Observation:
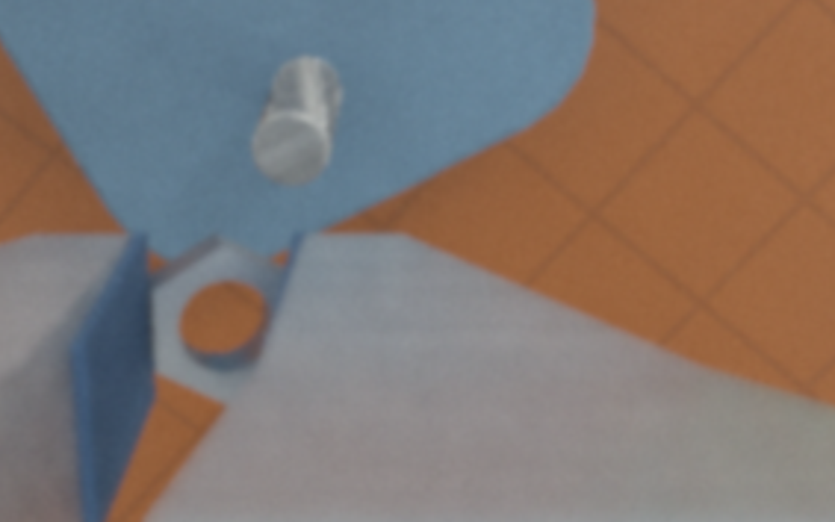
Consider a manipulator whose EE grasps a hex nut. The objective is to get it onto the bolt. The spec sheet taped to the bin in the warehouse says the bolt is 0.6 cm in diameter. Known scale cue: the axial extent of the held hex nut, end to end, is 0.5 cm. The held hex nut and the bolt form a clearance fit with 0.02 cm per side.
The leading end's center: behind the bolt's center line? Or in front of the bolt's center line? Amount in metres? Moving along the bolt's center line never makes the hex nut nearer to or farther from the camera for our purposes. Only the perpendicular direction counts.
0.0091 m behind

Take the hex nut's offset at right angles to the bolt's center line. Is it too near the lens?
No

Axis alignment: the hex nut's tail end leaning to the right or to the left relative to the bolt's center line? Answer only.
right

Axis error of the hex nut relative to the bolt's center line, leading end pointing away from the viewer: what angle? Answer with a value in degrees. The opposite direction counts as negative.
13
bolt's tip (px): (290, 149)
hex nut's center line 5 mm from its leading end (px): (226, 326)
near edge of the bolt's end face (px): (301, 114)
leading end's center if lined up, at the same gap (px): (276, 199)
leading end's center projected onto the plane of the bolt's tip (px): (236, 250)
